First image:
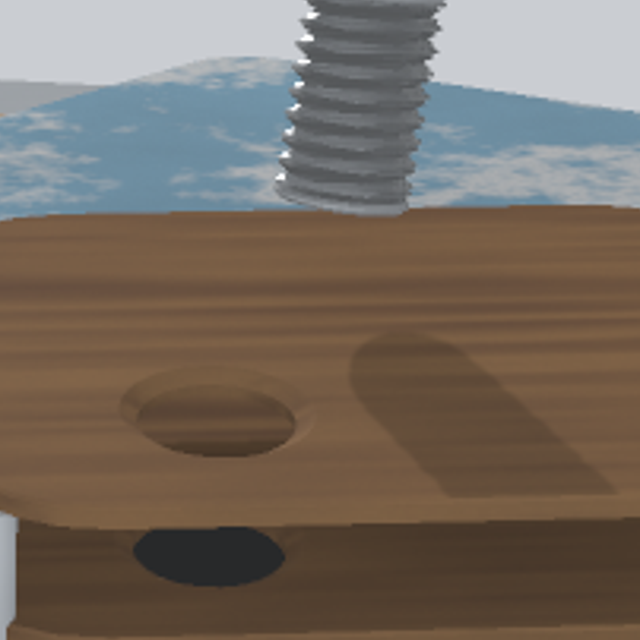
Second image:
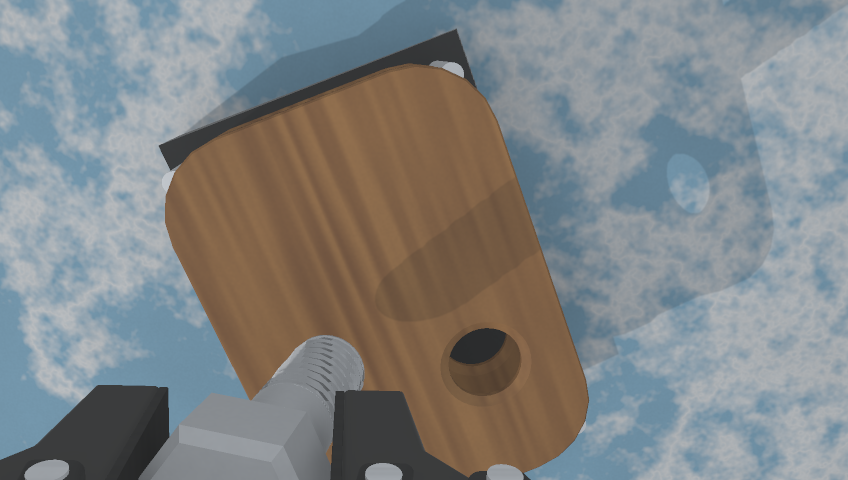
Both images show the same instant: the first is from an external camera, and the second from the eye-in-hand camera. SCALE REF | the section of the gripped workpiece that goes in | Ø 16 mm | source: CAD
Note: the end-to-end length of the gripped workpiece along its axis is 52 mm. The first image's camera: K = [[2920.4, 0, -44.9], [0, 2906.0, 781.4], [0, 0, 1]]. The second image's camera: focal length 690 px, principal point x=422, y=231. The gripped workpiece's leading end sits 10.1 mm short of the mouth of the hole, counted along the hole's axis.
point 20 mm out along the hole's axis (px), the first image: x=228, y=236
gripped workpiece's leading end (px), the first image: x=340, y=201

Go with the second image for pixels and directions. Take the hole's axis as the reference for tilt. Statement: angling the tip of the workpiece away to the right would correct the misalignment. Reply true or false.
false

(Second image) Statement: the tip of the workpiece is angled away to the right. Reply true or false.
true
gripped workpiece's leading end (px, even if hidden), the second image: x=328, y=369
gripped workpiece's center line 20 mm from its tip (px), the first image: x=371, y=22
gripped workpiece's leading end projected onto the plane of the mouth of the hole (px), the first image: x=333, y=283
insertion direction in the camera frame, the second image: [-0.09, -0.25, 0.96]

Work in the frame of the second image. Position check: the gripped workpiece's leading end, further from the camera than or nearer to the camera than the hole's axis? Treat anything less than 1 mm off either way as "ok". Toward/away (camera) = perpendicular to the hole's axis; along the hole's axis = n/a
nearer

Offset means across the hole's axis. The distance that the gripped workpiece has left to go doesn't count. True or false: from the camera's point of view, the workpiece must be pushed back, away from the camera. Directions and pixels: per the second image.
True
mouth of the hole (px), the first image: x=217, y=410
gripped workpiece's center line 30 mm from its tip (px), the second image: x=277, y=442

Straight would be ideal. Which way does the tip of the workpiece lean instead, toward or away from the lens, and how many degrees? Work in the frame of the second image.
Away from the lens, 5°

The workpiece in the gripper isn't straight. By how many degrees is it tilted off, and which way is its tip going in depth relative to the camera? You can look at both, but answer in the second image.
5°, tip away from the camera
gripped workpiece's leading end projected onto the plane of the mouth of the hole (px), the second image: x=330, y=349
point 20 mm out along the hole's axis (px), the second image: x=504, y=409
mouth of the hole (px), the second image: x=486, y=364

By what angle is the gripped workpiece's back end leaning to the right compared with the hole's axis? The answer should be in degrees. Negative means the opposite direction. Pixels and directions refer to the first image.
5

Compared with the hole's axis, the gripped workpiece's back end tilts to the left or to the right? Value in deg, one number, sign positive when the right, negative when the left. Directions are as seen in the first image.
5

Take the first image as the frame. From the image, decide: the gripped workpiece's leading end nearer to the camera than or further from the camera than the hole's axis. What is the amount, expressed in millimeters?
further, 33 mm
